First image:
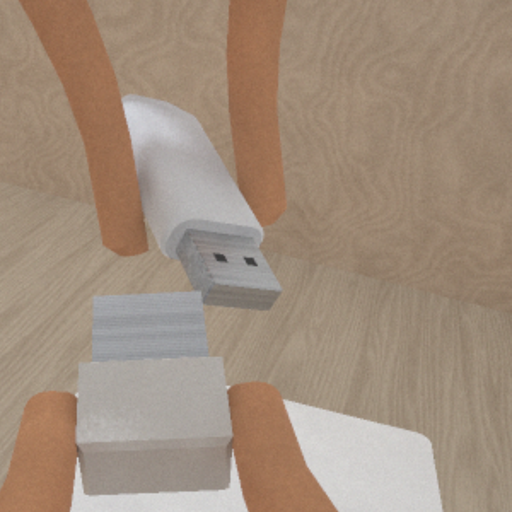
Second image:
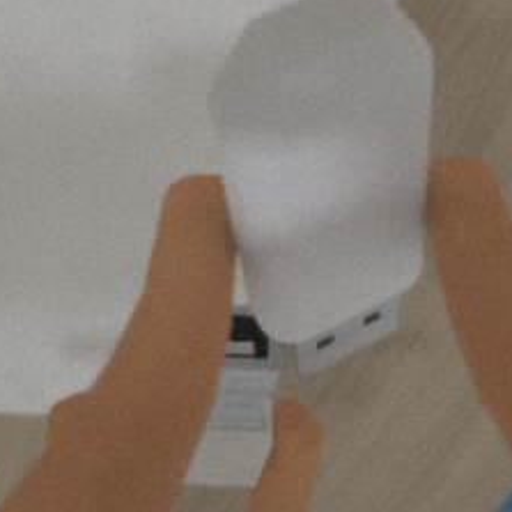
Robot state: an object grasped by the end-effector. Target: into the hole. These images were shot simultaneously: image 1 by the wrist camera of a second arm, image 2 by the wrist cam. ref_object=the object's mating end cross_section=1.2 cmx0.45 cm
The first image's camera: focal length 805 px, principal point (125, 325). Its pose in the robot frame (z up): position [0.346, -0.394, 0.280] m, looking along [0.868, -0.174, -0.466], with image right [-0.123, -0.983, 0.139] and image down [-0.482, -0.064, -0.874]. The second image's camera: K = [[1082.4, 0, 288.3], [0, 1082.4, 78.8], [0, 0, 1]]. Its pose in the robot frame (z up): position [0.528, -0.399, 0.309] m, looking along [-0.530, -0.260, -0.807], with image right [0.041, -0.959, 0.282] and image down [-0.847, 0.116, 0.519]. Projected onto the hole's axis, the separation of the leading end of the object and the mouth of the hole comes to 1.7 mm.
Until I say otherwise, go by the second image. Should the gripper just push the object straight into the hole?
Not yet. Tilt the object's tail end 13° right and 8° away from the camera, pivoting on its leading end. Twist it 25° clockwise, as seen from its tail end. Move the object 13.0 mm left and 4.0 mm towards the camera. Then push it straight in.
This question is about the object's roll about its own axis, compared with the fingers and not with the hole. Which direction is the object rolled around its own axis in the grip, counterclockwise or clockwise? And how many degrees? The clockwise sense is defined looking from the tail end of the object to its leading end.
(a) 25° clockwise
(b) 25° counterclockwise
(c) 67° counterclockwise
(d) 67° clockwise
b
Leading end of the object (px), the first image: (242, 297)
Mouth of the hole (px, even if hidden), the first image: (148, 312)
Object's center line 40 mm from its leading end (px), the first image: (159, 139)
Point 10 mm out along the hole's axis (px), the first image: (145, 266)
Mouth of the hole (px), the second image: (209, 334)
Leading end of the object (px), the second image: (339, 336)
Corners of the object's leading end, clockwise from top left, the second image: (279, 345), (378, 294), (400, 328), (298, 380)
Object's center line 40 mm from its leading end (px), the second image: (322, 105)
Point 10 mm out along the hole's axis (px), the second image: (222, 283)
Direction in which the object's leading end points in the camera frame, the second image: [0.07, 0.63, 0.78]
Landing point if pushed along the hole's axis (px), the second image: (336, 344)
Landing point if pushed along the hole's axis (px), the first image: (244, 306)
